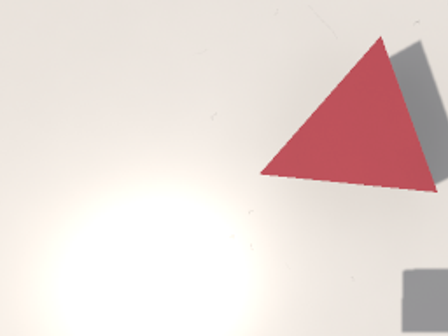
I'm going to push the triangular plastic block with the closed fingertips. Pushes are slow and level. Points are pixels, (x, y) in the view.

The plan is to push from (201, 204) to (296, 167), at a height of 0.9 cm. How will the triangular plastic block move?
It slides along with almost no turn.
